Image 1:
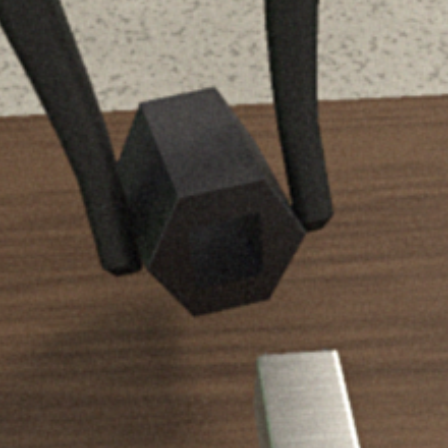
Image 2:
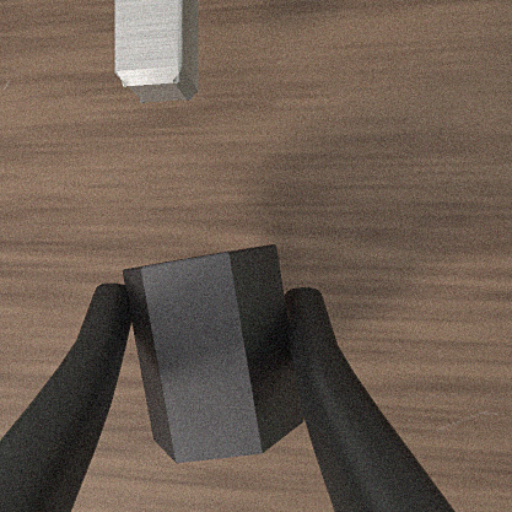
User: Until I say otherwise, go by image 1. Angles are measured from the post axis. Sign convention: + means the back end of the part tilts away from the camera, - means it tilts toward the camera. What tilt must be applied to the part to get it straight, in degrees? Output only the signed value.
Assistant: -4

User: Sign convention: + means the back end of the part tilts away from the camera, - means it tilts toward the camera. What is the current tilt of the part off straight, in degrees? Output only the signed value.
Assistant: +4

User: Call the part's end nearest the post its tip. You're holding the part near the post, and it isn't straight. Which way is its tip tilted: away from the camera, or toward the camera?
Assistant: toward

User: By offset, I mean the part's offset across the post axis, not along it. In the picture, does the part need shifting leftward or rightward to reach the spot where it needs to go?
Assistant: It needs shifting rightward.

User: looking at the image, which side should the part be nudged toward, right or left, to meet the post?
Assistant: right

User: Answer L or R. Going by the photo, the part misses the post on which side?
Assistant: L

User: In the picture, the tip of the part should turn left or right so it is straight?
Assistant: left

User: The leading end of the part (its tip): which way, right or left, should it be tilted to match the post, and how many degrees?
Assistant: Left, 10°
